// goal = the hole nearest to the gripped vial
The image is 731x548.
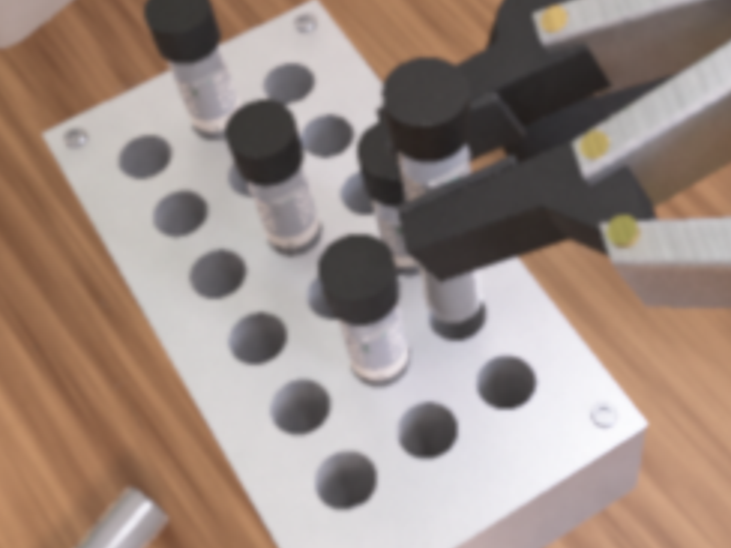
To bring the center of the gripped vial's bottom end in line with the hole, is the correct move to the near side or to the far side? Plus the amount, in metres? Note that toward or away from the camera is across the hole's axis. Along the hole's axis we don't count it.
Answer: 0.0000 m

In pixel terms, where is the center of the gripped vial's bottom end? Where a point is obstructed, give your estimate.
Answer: x=453, y=299

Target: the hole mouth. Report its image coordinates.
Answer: x=457, y=314

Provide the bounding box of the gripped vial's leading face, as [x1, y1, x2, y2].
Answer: [428, 277, 479, 322]

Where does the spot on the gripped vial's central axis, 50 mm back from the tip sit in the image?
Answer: x=432, y=143

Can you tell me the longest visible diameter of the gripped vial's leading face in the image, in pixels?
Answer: 51 px

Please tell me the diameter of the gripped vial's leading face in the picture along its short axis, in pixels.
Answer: 45 px

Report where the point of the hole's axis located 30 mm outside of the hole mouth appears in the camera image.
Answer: x=446, y=232

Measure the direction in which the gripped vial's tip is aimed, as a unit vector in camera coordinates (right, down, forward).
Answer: [0.04, 0.52, 0.85]

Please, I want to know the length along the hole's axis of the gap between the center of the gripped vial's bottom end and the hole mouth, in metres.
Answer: 0.0063 m

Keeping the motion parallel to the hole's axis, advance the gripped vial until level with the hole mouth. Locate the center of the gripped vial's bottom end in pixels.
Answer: x=455, y=315

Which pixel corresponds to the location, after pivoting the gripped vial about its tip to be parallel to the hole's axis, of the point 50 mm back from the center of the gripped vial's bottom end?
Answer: x=432, y=143

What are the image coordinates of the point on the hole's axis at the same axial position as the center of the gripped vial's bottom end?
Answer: x=455, y=299
